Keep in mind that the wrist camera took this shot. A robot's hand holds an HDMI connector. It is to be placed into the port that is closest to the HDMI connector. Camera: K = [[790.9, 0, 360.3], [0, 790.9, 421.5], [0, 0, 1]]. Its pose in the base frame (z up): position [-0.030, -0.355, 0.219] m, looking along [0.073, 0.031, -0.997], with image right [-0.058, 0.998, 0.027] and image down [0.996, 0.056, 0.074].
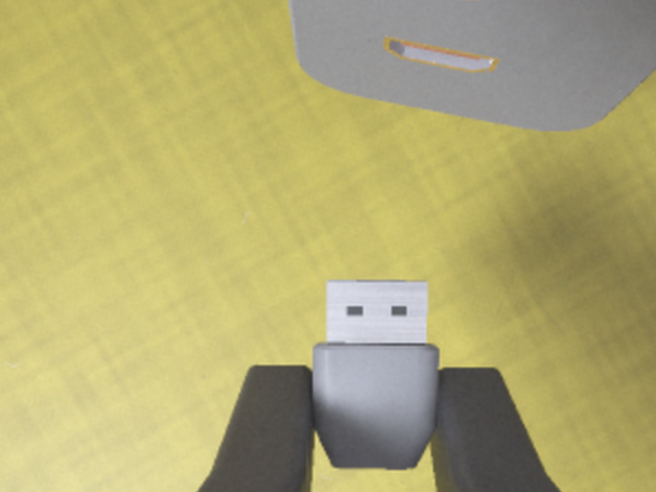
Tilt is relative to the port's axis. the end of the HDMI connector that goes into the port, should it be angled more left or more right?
right
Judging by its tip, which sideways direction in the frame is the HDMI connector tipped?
Left
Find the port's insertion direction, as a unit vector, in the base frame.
[-0.99, 0.12, 0.00]
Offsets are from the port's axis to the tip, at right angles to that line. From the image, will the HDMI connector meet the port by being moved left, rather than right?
No
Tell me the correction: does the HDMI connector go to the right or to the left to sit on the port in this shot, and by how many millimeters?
To the right, 3 millimeters
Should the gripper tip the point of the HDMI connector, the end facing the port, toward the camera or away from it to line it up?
Away from it
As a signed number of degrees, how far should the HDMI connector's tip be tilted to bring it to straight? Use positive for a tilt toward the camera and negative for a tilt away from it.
-5°
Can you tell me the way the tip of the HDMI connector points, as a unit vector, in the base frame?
[-1.00, -0.05, 0.08]
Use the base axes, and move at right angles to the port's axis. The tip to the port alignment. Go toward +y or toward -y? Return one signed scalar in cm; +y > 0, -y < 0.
0.3
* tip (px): [376, 280]
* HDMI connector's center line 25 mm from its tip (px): [374, 453]
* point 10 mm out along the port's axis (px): [426, 128]
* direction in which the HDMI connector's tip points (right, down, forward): [0.01, -0.99, -0.16]
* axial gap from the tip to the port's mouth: 3.2 cm
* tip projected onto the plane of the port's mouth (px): [418, 51]
